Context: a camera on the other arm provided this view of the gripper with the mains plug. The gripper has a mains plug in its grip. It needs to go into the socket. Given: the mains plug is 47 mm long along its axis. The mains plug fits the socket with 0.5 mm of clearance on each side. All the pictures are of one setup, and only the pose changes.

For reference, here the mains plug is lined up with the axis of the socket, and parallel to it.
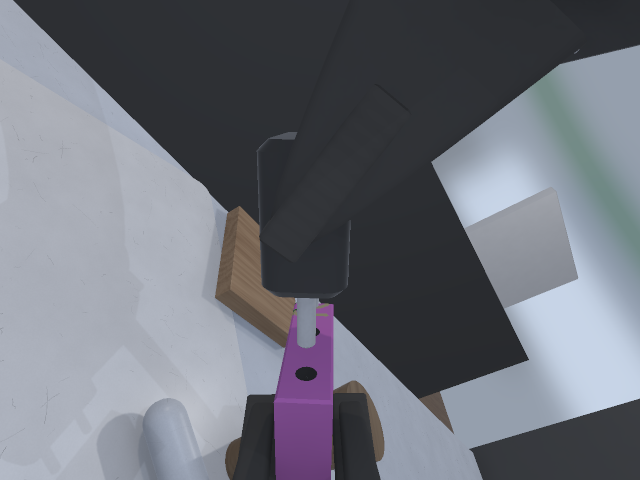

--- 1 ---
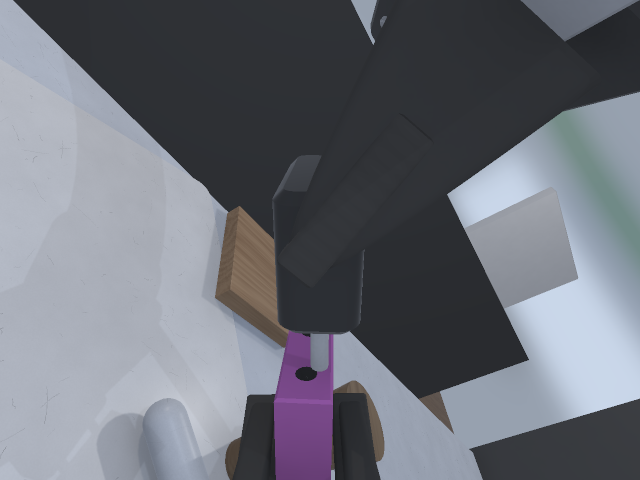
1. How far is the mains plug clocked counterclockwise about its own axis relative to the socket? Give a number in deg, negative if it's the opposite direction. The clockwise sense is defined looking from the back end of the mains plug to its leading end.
0
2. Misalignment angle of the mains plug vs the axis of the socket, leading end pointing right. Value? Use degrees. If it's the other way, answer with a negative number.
1
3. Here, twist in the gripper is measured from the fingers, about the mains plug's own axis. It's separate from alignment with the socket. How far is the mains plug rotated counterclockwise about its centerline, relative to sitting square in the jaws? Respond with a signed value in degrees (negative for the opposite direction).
0
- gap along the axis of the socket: 1.1 mm

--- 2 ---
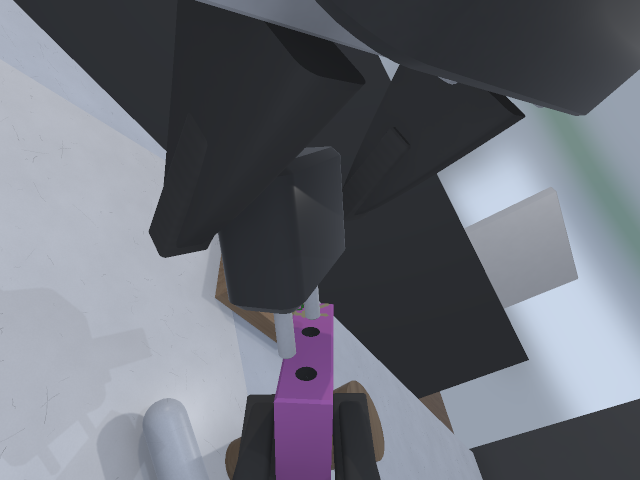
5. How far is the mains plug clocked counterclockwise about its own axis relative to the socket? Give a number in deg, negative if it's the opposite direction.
-16
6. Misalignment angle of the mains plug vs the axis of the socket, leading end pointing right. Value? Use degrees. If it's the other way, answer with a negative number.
5
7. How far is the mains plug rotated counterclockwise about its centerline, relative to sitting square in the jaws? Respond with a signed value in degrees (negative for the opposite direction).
25
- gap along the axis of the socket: 4.0 mm

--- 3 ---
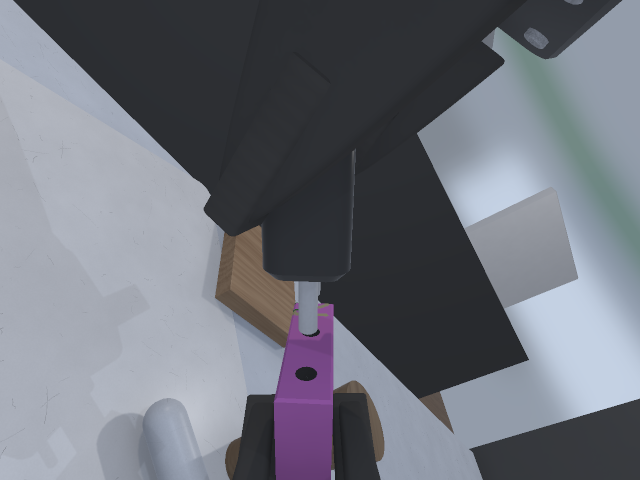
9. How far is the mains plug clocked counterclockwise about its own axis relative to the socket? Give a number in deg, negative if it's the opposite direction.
0
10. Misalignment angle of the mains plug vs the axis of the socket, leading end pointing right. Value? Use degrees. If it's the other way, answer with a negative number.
0
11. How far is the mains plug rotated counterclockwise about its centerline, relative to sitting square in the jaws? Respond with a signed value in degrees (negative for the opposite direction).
20
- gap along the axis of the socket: 11.9 mm

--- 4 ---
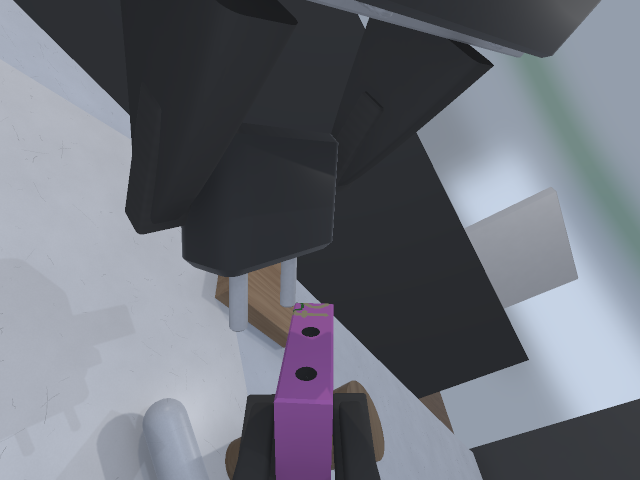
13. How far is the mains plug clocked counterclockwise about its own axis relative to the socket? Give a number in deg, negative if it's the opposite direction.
-32
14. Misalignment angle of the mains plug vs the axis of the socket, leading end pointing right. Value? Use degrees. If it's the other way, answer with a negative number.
-2
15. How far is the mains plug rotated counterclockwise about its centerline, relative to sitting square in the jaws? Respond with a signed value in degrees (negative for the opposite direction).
10
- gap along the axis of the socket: 9.7 mm

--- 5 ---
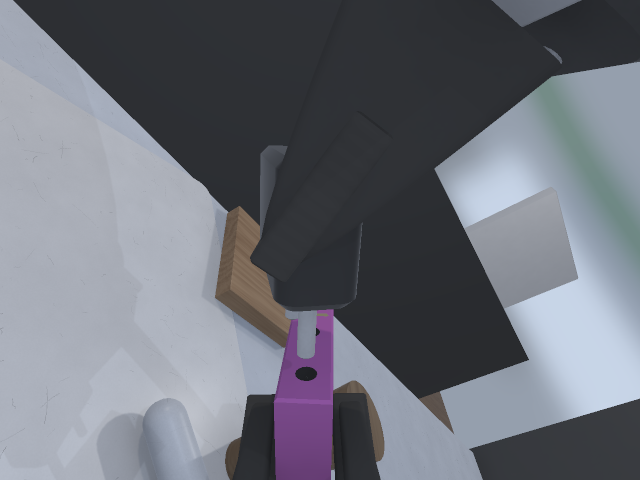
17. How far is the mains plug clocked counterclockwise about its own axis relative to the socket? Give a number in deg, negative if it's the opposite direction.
15
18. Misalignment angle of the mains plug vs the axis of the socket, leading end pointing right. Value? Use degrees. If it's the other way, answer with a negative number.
-2
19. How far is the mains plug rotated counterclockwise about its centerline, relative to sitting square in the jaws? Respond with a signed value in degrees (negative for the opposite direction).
15
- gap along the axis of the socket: 4.8 mm

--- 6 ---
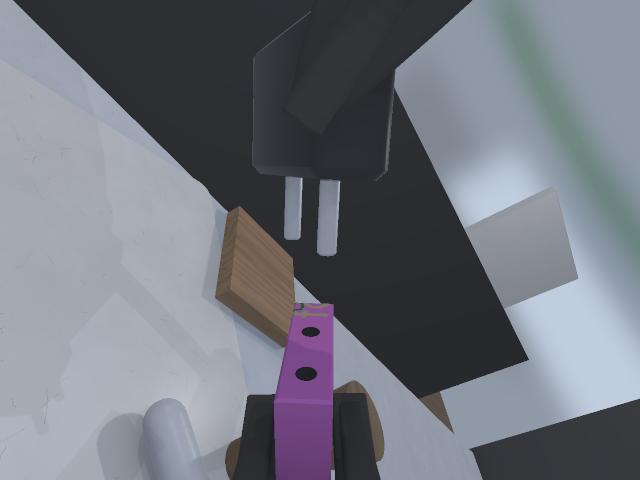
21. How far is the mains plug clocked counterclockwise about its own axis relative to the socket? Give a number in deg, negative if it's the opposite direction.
30
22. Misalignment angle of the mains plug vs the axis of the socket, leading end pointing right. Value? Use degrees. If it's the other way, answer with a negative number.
-2
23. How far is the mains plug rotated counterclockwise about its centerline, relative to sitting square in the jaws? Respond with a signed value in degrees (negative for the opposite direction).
23
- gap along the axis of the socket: 29.7 mm
